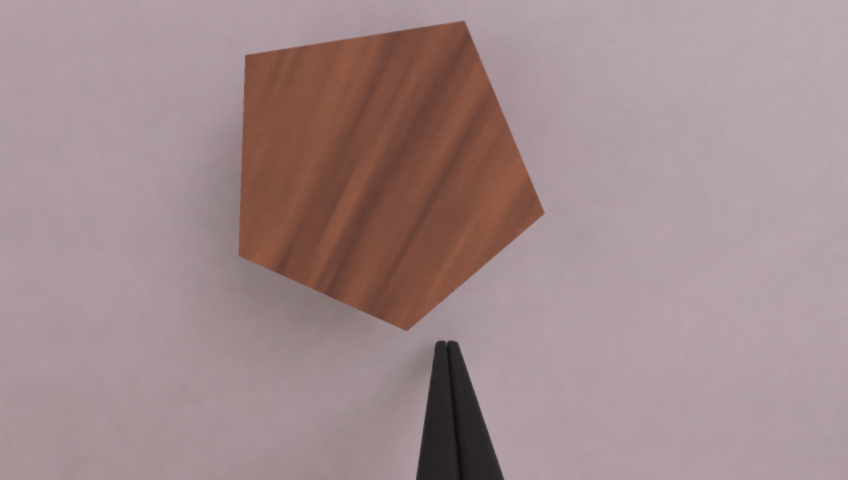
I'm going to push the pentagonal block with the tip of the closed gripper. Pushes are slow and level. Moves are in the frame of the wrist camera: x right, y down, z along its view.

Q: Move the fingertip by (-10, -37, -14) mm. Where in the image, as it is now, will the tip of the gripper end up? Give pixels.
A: (412, 227)

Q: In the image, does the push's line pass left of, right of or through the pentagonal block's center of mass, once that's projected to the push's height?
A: Through it

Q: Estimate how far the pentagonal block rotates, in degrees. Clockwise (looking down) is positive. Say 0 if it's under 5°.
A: 0

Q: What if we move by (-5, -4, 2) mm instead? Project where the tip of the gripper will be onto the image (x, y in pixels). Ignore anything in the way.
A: (430, 331)
